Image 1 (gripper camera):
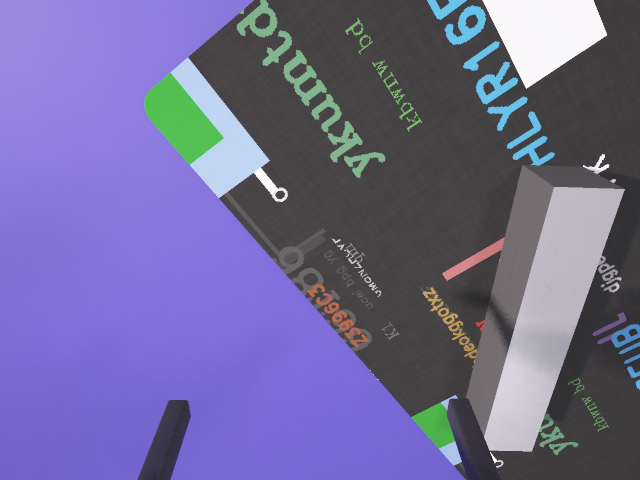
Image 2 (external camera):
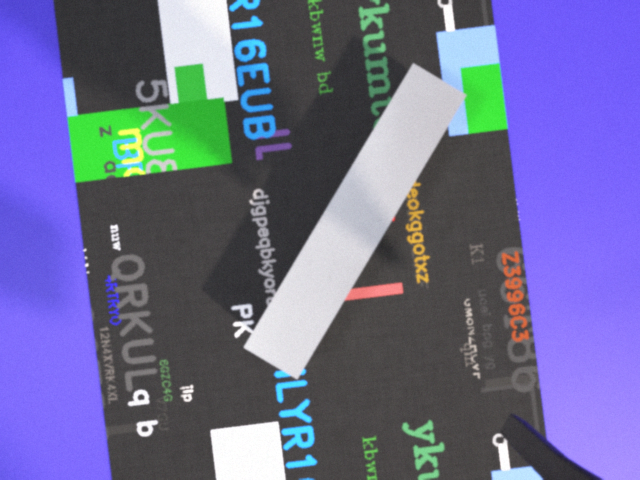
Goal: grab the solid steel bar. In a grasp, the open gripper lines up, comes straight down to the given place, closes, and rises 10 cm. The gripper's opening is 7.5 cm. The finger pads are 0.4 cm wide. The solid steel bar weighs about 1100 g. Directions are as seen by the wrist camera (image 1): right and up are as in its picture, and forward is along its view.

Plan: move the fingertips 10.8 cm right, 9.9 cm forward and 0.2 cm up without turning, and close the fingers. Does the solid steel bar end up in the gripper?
Yes.

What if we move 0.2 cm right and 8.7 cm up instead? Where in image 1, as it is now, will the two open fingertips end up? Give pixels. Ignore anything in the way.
(196, 109) and (453, 109)

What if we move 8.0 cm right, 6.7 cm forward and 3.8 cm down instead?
(416, 436) and (584, 435)

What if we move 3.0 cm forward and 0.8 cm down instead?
(214, 399) and (423, 398)

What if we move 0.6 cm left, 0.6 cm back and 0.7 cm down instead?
(163, 439) and (433, 438)

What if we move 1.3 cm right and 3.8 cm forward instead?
(254, 369) and (453, 368)

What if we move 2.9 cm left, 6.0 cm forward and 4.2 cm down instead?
(162, 452) and (338, 451)

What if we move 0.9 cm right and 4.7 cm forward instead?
(247, 362) and (435, 362)

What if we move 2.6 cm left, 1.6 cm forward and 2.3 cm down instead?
(122, 461) and (352, 460)
